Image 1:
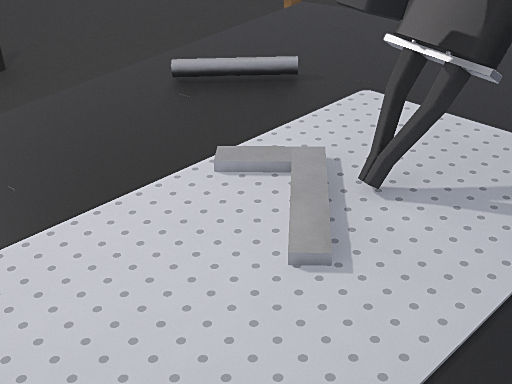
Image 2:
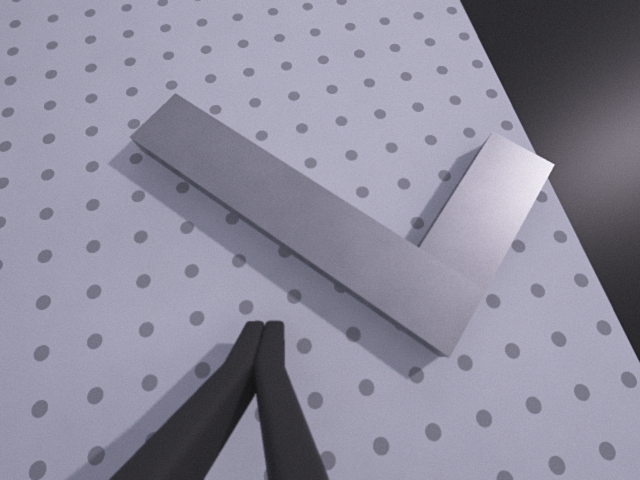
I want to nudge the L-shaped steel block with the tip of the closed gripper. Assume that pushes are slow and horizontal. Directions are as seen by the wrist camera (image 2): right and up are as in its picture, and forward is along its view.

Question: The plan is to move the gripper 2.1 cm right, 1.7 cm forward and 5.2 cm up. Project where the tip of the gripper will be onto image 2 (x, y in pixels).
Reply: [323, 200]

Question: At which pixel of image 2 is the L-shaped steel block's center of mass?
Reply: [351, 212]

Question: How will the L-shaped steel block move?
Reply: It slides, and turns clockwise by about 15° (seen from above).
